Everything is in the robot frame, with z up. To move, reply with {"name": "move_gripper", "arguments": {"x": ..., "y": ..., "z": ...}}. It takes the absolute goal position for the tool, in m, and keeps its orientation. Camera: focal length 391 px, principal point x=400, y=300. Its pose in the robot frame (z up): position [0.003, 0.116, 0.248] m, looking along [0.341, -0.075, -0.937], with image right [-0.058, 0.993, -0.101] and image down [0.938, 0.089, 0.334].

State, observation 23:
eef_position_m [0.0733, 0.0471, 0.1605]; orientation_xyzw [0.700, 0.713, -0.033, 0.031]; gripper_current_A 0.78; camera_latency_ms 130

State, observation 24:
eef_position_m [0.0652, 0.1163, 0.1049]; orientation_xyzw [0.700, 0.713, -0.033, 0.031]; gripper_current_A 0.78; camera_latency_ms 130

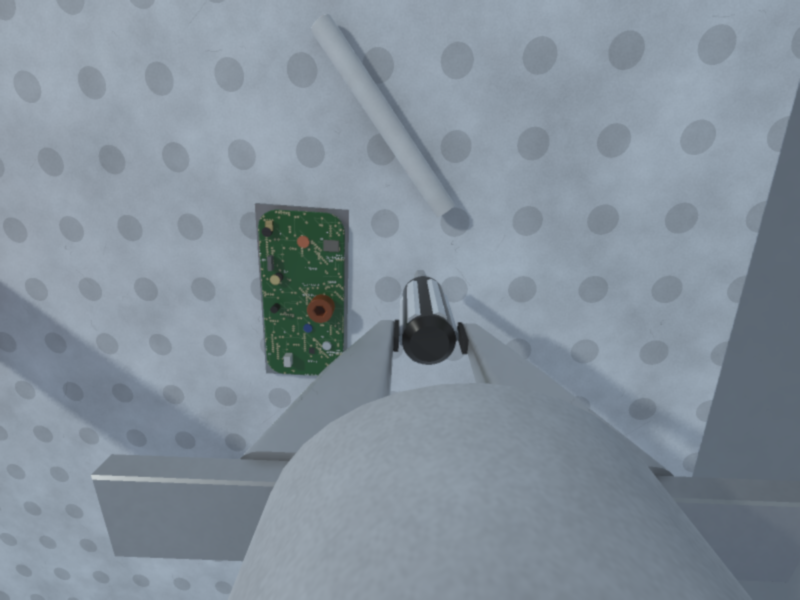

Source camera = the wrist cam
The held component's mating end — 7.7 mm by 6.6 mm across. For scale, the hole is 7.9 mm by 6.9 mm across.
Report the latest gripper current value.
0.78 A
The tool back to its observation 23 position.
{"name": "move_gripper", "arguments": {"x": 0.0733, "y": 0.0471, "z": 0.1605}}
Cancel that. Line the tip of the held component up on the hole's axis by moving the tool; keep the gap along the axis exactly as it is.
{"name": "move_gripper", "arguments": {"x": 0.0980, "y": 0.0536, "z": 0.1106}}
